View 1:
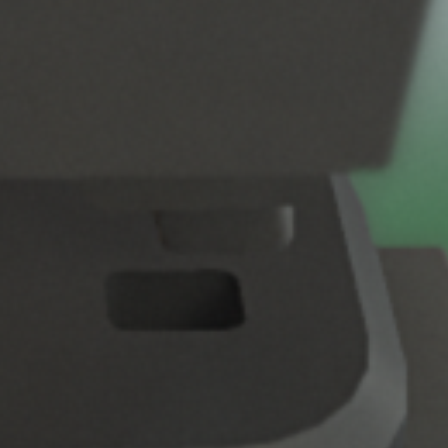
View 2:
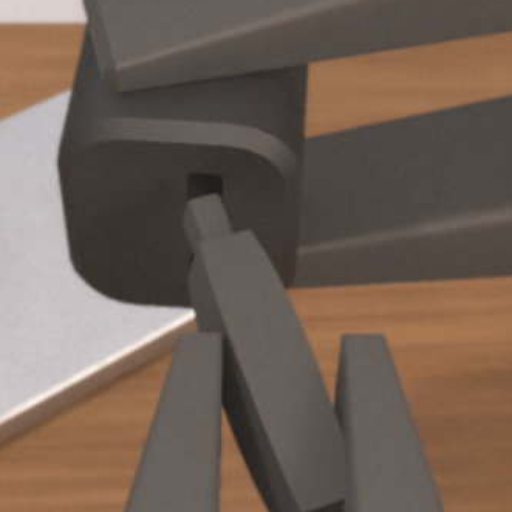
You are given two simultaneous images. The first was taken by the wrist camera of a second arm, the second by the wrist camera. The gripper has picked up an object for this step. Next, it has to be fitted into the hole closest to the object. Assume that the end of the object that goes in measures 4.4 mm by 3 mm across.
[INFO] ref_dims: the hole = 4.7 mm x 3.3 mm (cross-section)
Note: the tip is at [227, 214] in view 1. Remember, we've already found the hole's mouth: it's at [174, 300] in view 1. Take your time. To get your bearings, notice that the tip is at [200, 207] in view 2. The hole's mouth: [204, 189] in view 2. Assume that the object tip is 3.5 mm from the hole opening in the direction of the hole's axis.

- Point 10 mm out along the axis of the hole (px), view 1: [187, 52]
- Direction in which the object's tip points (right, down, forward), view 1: [0.18, 0.59, 0.79]
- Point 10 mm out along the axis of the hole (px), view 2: [194, 277]
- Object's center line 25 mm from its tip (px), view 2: [300, 468]
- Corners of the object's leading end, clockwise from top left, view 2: [187, 199], [219, 191], [212, 215], [181, 223]
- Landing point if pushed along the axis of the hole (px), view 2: [203, 178]
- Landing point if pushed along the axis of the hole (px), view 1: [222, 298]
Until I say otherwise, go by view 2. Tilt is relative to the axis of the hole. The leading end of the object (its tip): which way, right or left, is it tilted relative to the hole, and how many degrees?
Left, 25.3°
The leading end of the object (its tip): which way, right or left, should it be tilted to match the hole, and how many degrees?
Right, 25.3°
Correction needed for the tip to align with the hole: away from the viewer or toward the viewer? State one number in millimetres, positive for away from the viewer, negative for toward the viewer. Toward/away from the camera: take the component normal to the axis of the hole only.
+1.6
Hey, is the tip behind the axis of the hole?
No
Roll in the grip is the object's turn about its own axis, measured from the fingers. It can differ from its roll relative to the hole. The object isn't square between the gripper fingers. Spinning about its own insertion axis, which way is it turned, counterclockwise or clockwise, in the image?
clockwise
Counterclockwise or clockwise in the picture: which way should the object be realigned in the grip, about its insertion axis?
counterclockwise
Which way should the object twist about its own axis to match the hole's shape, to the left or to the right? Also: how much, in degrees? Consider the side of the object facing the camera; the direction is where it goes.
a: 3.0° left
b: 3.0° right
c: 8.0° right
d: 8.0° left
d
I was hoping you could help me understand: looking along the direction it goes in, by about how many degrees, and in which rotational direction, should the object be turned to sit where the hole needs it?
8.0° counterclockwise
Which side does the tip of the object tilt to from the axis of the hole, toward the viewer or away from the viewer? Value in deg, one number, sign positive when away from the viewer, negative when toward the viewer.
-11.0
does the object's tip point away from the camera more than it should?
no
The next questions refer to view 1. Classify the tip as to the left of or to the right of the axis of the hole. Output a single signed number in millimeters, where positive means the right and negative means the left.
+1.6
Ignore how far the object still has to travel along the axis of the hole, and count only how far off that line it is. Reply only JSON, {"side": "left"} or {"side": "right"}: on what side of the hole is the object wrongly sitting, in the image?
{"side": "right"}
